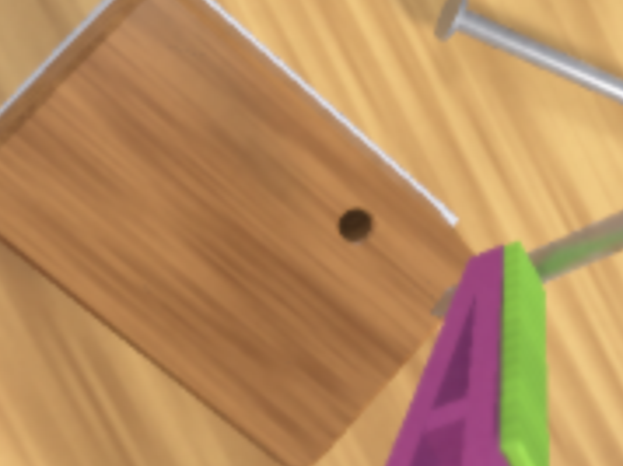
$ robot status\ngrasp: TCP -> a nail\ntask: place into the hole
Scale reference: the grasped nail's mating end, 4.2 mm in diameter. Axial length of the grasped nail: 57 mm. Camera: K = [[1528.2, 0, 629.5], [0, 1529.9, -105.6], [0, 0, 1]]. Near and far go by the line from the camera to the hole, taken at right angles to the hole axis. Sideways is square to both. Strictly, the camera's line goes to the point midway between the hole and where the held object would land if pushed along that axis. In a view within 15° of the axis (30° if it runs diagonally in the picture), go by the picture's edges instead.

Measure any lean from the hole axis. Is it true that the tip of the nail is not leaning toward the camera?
Yes
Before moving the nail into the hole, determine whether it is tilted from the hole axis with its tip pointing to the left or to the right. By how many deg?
31 degrees left
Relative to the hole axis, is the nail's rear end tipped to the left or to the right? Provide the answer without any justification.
right
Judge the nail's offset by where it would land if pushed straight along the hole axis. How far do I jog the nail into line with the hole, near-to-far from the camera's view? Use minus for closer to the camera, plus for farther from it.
-12.1 mm
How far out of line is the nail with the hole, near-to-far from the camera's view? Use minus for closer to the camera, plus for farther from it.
+12.1 mm
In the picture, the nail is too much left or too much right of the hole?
Too much right
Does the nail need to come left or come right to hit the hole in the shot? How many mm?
Left, 2.9 mm
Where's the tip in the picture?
[432, 312]
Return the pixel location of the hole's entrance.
[355, 226]
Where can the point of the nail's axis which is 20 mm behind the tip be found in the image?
[511, 278]
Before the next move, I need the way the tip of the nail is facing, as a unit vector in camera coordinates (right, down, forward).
[-0.59, 0.41, 0.70]
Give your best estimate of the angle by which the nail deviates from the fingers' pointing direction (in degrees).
56
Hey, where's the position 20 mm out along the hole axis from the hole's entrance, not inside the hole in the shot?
[377, 265]
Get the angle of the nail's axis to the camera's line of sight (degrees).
32
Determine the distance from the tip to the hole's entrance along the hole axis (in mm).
12.5
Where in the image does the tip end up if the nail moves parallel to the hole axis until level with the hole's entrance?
[415, 285]
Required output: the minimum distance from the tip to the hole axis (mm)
12.5
